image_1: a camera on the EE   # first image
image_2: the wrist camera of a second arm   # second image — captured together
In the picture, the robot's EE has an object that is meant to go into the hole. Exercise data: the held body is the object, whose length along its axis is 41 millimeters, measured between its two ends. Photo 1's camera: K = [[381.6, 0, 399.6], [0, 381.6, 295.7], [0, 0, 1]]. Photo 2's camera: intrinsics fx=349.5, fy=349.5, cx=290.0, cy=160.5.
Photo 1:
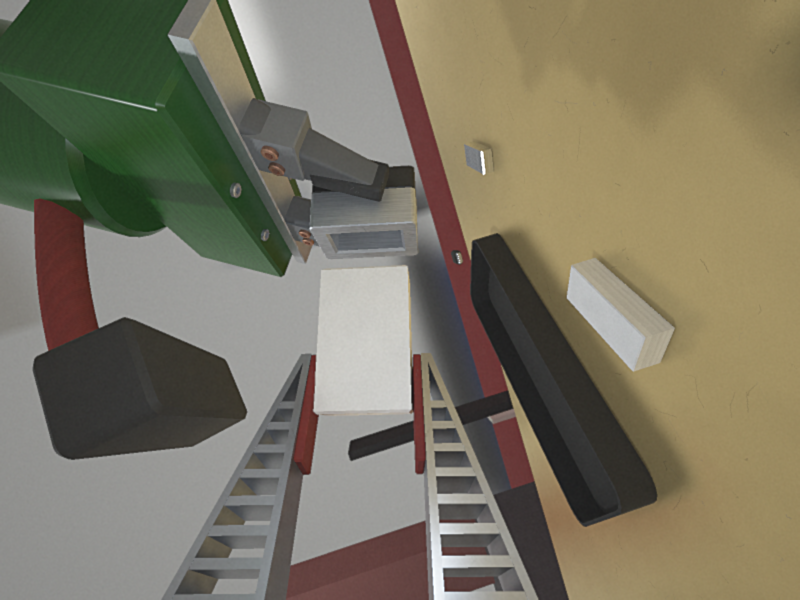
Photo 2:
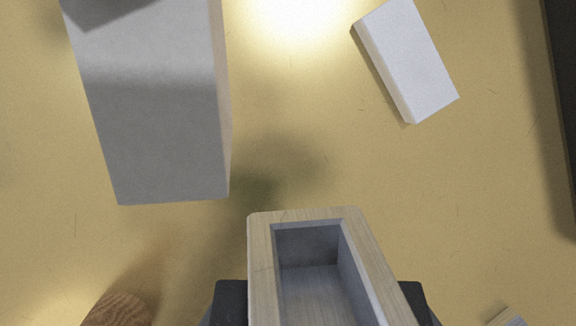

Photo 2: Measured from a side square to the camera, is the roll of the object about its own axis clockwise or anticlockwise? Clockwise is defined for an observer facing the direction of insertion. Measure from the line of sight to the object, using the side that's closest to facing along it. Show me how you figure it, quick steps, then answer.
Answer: Across its tip, its midline runs from x=148, y=163 to x=227, y=158
Square to the camera, that would run from x=147, y=166 to x=226, y=154
So it's rolled about 12° clockwise
So: clockwise
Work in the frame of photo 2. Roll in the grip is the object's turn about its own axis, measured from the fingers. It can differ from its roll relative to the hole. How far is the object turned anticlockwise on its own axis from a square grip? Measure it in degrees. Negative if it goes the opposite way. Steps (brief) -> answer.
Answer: Across its tip, its midline runs from x=148, y=163 to x=227, y=158
Square in the fingers, that would run from x=148, y=161 to x=227, y=159
So it's rolled about 4° anticlockwise
So: 4
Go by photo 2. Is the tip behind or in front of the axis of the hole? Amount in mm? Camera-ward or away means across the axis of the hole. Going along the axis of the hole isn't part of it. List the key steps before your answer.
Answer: Photo 2: tip at x=188, y=160, hole at x=318, y=266
Photo 1: tip at x=367, y=275, hole at x=367, y=242
Let g be the gap along the axis, d the offset away from photo 2's camera, and s the offset to the right in photo 2
s ≈ -21.5 mm
In photo 2 it looks 15.0 mm out along the axis: 0.71 g + 0.68 d + 0.15 s = 15.0
In photo 1 it looks 0.2 mm across the axis (right is positive): 0.99 d + 0.16 s = 0.2
Solving: g = 22.1 mm, d = 3.7 mm
So: 3.7 mm behind
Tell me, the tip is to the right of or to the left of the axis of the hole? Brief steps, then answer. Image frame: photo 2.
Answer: Tip at x=188, y=160, hole at x=318, y=266
Gap along the axis ≈ 22.3 mm
Pushed straight in, it lands at x=205, y=263
Its miss has a component of 113.3 px to the left
Scale that way ≈ 5.27 px/mm
Offset = 113.3 / 5.27 = 21.5 mm
So: left
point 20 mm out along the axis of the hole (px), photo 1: x=367, y=292
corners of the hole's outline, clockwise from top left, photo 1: x=328, y=235, x=400, y=231, x=403, y=249, x=338, y=253
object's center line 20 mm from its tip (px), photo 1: x=367, y=338
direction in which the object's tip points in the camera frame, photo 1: [-0.02, -0.94, 0.33]
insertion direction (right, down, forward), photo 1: [-0.02, -0.94, 0.33]
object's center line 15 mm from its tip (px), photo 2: x=172, y=67
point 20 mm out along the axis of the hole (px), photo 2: x=322, y=174
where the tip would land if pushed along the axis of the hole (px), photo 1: x=368, y=212
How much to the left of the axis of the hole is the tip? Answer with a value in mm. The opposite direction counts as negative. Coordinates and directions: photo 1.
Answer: -0.2
